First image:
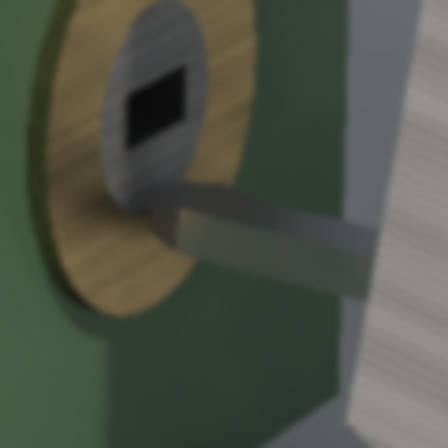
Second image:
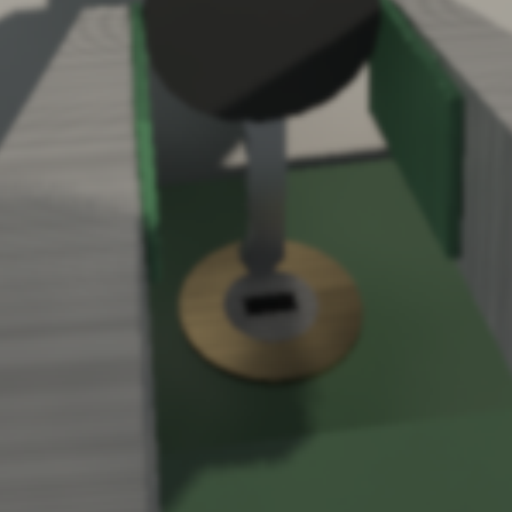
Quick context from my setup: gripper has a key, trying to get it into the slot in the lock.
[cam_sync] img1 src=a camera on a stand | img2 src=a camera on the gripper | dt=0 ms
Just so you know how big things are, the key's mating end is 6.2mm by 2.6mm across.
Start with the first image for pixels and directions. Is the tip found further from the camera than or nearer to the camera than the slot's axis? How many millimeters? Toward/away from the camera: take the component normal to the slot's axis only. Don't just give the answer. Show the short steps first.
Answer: The first image: tip at (159, 206), slot at (154, 107)
The second image: tip at (260, 270), slot at (270, 304)
Let g be the gap along the axis, d the offset away from the first image's camera, and s the offset downward in the first image
s ≈ 5.4 mm
In the first image it looks 1.2 mm out along the axis: 0.88 g + 0.47 d - 0.01 s = 1.2
In the second image it looks -1.4 mm across the axis (right is positive): -0.99 d + 0.17 s = -1.4
Solving: g = 0.2 mm, d = 2.3 mm
Answer: further, 2.3 mm

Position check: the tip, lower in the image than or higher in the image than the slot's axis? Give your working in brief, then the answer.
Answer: Tip at (159, 206), slot at (154, 107)
Gap along the axis ≈ 0.2 mm
Pushed straight in, it lands at (155, 205)
Its miss has a component of 96.3 px toward the bottom of the picture
Scale that way ≈ 17.9 px/mm
Offset = 96.3 / 17.9 = 5.4 mm
Answer: lower

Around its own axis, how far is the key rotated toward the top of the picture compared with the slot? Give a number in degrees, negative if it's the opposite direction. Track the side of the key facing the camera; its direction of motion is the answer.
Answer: 3

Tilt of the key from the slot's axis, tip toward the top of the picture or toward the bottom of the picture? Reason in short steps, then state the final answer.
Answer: Tip at (159, 206)
10 mm back along its center line: (314, 246)
If it were straight, that would be at (315, 237)
The difference has a component of 8.4 px toward the bottom of the picture
At about 18.09 px/mm, that's 8.4 / 18.09 = 0.5 mm
Its rear end leans asin(0.5 / 10) = 3° that way, so its tip points toward the top of the picture
Answer: up
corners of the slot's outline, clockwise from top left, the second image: (241, 297), (293, 291), (299, 311), (246, 317)
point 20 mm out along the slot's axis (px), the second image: (271, 188)
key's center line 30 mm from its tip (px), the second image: (260, 84)
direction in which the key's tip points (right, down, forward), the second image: [0.05, 0.86, 0.50]
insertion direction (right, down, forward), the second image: [0.05, 0.84, 0.54]
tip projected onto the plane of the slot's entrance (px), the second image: (260, 271)
